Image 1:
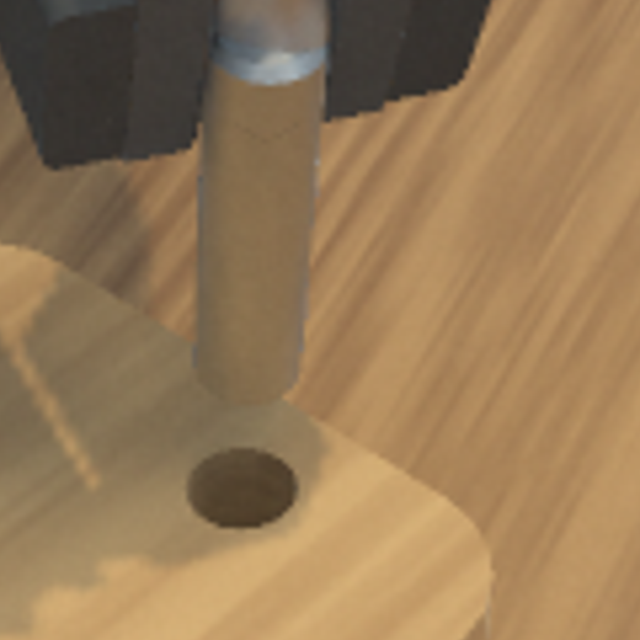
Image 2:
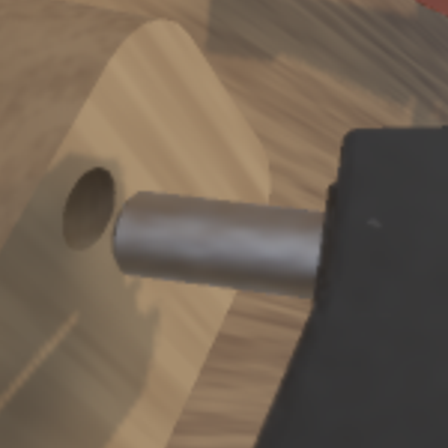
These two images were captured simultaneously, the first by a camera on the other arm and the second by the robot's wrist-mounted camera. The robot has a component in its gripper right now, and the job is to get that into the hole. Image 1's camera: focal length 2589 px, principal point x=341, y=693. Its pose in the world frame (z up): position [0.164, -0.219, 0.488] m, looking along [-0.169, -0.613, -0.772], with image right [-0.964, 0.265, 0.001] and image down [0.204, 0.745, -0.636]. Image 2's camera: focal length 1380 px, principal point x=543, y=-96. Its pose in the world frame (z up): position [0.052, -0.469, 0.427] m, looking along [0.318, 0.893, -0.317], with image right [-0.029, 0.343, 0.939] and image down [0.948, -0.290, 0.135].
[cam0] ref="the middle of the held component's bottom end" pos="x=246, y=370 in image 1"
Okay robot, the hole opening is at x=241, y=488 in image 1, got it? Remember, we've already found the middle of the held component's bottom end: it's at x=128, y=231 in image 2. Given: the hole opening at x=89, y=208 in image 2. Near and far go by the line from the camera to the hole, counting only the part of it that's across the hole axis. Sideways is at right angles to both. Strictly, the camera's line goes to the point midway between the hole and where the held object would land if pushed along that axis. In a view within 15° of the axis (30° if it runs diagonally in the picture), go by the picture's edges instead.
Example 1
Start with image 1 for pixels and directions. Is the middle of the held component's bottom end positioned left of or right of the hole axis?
Right
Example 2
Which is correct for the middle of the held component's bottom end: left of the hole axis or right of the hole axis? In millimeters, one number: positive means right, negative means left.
0.8
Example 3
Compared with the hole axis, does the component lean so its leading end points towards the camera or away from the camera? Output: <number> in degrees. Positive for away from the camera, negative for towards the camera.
7
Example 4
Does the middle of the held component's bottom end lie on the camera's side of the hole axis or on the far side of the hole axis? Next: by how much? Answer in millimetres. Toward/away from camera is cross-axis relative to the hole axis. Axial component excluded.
Far side, 4.8 mm
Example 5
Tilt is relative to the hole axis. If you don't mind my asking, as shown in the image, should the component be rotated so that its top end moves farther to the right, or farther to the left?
Its top end should move 4° farther to the left.
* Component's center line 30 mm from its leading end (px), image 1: x=263, y=90
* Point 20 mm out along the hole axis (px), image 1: x=233, y=301
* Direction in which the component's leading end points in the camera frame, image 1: [-0.07, 0.54, 0.84]
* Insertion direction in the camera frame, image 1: [0.00, 0.64, 0.77]
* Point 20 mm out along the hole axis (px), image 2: x=250, y=248
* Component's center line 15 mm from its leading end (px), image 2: x=264, y=248
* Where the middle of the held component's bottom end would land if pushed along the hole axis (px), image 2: x=61, y=214
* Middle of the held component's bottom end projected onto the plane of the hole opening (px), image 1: x=249, y=445
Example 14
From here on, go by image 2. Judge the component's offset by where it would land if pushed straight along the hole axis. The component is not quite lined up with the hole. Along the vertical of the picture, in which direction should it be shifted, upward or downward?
Upward
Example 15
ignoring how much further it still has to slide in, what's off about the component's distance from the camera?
it's too close
